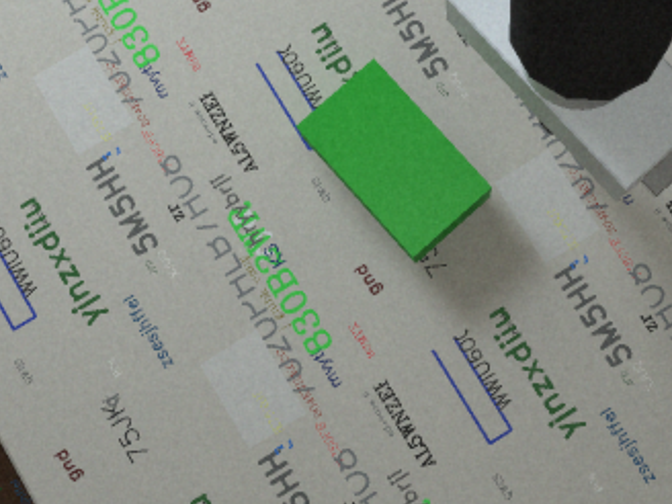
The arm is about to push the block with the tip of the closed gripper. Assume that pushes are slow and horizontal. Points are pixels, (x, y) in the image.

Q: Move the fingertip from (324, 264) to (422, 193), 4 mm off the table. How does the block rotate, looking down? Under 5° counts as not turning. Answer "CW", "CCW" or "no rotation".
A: CCW
